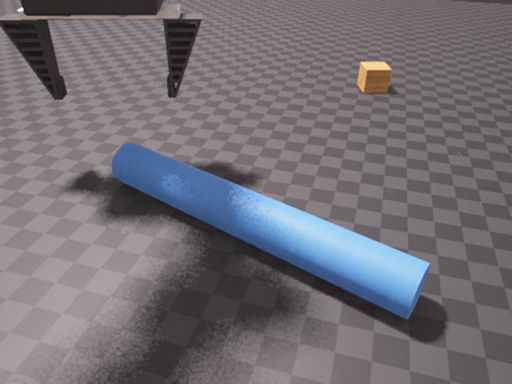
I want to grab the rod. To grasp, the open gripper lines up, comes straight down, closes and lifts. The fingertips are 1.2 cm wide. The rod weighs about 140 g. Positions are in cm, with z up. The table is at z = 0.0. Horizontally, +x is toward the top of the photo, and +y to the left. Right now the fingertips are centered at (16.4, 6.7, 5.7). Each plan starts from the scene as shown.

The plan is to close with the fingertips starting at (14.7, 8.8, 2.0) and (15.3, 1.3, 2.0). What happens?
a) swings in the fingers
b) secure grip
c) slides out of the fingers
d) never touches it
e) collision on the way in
c

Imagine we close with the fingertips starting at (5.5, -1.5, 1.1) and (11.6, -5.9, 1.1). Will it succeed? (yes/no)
yes

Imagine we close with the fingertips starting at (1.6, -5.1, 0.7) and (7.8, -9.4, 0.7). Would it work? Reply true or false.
true

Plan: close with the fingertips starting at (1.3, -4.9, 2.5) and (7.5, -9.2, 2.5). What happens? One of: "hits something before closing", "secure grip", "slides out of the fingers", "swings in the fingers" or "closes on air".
slides out of the fingers

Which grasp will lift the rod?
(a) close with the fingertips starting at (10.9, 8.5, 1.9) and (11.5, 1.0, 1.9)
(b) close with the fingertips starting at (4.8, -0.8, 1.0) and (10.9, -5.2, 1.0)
(b)

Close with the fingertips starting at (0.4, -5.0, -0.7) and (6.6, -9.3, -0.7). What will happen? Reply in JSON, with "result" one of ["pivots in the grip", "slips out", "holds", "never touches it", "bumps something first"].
{"result": "bumps something first"}

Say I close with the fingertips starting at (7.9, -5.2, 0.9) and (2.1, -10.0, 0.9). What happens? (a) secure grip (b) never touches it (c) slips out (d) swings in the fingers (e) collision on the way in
e

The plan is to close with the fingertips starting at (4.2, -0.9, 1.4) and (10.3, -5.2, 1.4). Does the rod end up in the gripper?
Yes

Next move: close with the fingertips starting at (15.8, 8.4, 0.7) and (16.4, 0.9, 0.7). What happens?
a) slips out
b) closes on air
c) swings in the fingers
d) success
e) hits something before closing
b

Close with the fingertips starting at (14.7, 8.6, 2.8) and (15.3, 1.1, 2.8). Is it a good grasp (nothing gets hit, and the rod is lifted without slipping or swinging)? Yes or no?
No
